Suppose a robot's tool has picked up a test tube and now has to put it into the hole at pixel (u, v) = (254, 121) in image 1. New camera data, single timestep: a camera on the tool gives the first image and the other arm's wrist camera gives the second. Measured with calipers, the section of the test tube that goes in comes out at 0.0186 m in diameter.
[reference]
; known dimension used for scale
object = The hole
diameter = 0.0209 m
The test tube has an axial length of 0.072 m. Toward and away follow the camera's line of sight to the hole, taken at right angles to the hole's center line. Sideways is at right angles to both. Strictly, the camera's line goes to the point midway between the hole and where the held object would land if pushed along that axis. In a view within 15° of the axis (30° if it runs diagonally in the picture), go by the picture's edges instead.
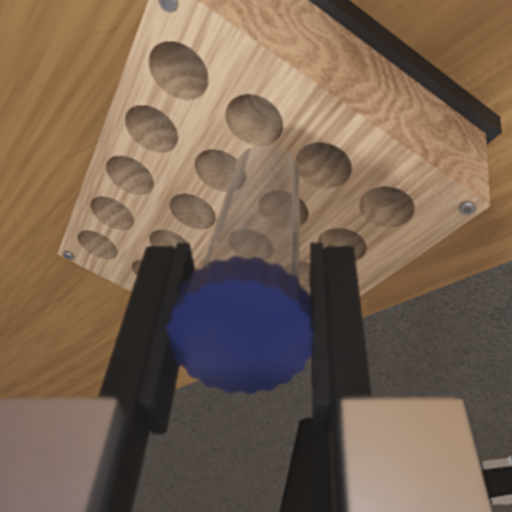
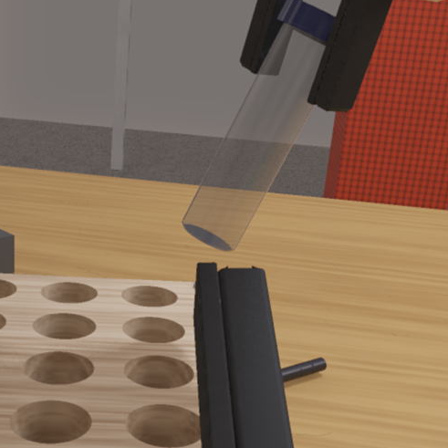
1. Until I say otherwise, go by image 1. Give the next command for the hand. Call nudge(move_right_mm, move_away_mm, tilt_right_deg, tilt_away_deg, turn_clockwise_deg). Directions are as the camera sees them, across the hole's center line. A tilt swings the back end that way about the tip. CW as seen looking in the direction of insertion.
nudge(-10.4, 12.2, -4, 22, 0)
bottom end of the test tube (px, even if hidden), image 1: (266,174)
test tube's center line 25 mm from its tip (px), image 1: (260,212)
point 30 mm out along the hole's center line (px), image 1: (227,175)
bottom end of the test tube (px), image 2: (207,237)
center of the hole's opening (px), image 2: (153,329)
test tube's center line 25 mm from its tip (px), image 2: (245,164)
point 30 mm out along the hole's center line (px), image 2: (160,243)
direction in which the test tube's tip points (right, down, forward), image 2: [-0.43, 0.85, 0.29]
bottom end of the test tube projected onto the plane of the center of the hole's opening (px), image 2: (197,342)
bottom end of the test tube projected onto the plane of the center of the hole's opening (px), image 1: (294,108)

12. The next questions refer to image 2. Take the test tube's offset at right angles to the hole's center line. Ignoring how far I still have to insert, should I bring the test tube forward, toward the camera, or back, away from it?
I should bring it back.
